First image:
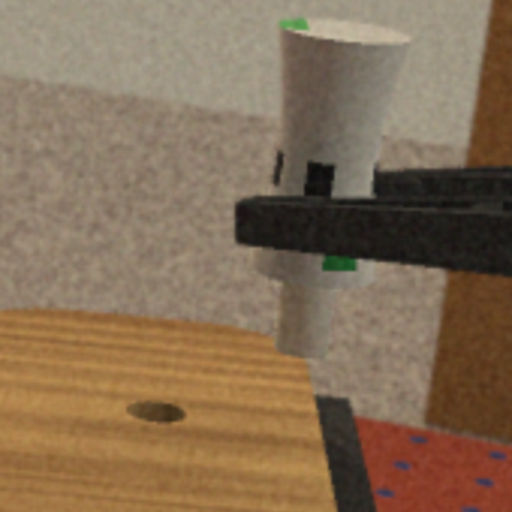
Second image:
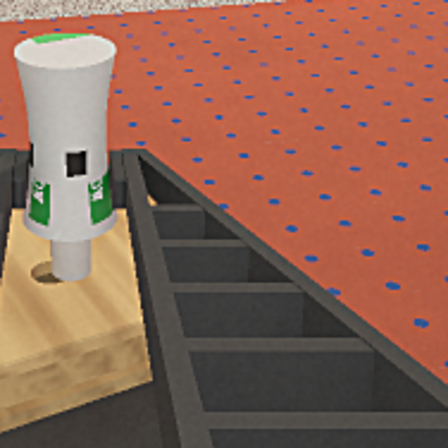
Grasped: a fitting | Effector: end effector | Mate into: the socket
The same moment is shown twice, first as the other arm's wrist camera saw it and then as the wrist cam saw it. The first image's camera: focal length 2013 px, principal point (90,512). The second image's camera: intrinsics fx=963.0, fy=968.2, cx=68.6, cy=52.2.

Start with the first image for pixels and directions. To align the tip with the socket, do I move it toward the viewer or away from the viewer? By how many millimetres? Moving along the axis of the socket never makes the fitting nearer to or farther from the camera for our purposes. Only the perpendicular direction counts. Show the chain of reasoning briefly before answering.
The first image: tip at (300,349), socket at (156,411)
The second image: tip at (71,270), socket at (51,272)
Let g be the gap along the axis, d the offset away from the first image's camera, and s the offset to the right in the first image
s ≈ 16.3 mm
In the first image it looks 9.1 mm out along the axis: 0.94 g + 0.34 d - 0.01 s = 9.1
In the second image it looks 3.3 mm across the axis (right is positive): 0.95 d + 0.31 s = 3.3
Solving: g = 10.5 mm, d = -1.8 mm
So: away, 1.8 mm
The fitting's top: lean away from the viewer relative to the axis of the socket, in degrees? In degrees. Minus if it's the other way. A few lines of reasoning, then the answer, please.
If it were straight, the fitting would be seen about 72° from end-on
It's seen about 73° from end-on
Its top leans 73 - 72 = 1° away from the viewer, so its tip points toward the viewer
So: +1
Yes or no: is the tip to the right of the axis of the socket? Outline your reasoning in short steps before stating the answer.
Tip at (300,349), socket at (156,411)
Gap along the axis ≈ 10.5 mm
Pushed straight in, it lands at (289,432)
Its miss has a component of 134.2 px to the right
Scale that way ≈ 8.23 px/mm
Offset = 134.2 / 8.23 = 16.3 mm
So: yes
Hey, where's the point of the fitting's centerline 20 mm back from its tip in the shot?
(323,185)
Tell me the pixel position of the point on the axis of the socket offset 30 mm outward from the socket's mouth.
(181,170)
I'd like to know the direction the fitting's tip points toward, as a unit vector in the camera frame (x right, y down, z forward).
[-0.09, 0.92, 0.38]
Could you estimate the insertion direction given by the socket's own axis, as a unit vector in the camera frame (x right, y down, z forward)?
[-0.09, 0.92, 0.39]
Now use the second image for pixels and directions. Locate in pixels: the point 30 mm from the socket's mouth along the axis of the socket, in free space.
(43,119)
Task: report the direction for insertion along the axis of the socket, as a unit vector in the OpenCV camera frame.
[0.04, 0.94, 0.34]
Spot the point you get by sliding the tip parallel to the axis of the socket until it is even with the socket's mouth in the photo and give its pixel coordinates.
(73,325)
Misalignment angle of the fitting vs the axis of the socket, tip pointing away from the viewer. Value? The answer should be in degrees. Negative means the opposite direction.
0
